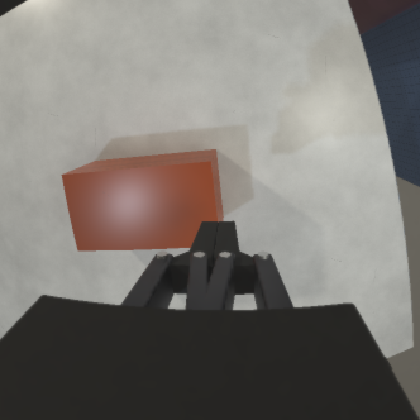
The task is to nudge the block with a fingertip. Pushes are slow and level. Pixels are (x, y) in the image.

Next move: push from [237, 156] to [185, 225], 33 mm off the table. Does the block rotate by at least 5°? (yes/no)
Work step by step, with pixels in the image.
In the image, it goes mostly down.
The center of mass is at [148, 198].
The push's line passes right of the center of mass.
Pushing down, right of the center of mass, turns it clockwise.
Answer: yes
